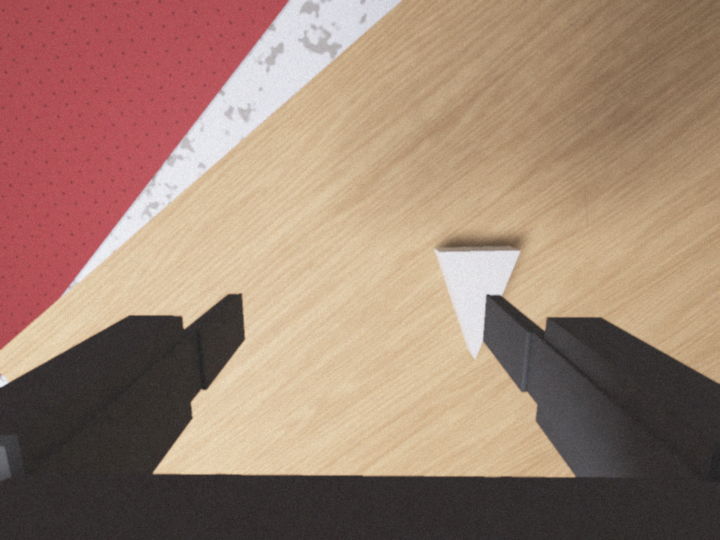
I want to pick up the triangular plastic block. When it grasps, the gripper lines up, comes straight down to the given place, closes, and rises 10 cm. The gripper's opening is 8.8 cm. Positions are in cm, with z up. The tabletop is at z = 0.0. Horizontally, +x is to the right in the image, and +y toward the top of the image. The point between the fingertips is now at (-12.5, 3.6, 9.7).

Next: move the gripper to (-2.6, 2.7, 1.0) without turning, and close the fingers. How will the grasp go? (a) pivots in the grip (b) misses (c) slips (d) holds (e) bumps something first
e

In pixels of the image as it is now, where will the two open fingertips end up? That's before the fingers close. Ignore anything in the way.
(456, 282) and (606, 282)

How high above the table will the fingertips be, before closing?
1.0 cm

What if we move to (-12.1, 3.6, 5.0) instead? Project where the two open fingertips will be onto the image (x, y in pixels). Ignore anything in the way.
(280, 284) and (461, 284)

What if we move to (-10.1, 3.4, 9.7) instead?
(308, 321) and (548, 322)

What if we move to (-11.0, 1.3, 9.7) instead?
(284, 372) and (517, 374)

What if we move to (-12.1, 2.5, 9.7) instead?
(255, 342) and (492, 344)
